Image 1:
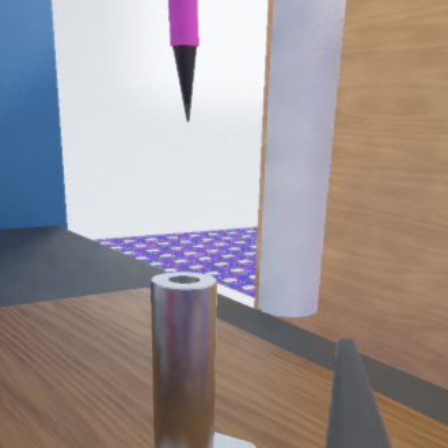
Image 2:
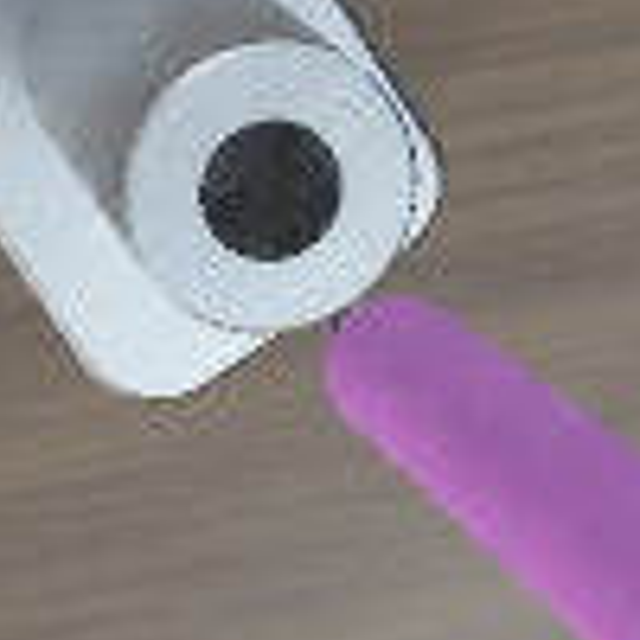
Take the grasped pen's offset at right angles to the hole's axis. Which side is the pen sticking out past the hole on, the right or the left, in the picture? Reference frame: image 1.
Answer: right
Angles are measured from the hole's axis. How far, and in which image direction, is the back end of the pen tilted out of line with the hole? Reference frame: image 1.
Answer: 2.8° to the left
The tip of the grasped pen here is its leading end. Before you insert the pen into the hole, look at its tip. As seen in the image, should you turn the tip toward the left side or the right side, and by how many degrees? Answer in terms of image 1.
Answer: The left side, 2.8 degrees
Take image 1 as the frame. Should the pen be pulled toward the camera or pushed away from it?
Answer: pushed
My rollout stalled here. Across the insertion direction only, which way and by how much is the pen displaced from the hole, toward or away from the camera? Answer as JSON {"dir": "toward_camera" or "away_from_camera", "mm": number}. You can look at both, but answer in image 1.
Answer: {"dir": "toward_camera", "mm": 3}
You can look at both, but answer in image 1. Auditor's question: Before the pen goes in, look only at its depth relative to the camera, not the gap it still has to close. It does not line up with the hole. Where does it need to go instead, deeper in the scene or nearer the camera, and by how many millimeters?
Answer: Deeper in the scene, 3 mm
